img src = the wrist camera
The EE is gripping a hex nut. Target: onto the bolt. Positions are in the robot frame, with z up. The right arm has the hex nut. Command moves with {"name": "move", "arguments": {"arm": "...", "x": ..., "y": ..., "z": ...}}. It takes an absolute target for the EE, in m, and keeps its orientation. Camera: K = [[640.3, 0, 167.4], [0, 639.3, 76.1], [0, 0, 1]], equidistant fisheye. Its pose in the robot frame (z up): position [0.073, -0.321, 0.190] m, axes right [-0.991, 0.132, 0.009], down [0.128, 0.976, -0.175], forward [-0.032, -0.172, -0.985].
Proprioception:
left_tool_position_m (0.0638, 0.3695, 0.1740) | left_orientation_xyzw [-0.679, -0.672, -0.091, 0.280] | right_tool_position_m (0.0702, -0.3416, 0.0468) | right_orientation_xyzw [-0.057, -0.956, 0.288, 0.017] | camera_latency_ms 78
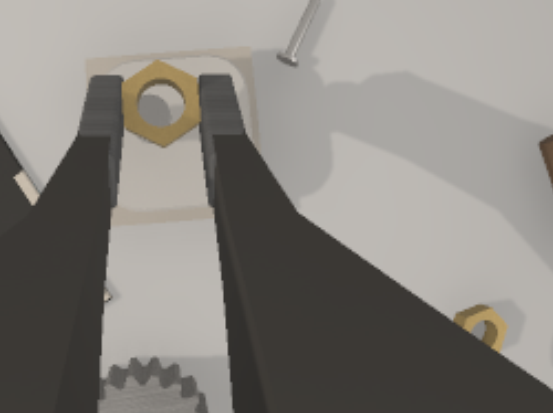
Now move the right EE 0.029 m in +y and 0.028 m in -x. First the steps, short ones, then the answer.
Now at (0.0702, -0.3416, 0.0468)
Move by (-0.0280, 0.0290, 0.0000)
x: 0.0702 - 0.0280 = 0.0422
y: -0.3416 + 0.0290 = -0.3126
z: 0.0468 + 0.0000 = 0.0468
=> {"name": "move", "arguments": {"arm": "right", "x": 0.0422, "y": -0.3126, "z": 0.0468}}
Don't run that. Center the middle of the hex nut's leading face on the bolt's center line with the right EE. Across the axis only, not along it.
{"name": "move", "arguments": {"arm": "right", "x": 0.0731, "y": -0.3407, "z": 0.0468}}
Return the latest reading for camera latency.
78 ms
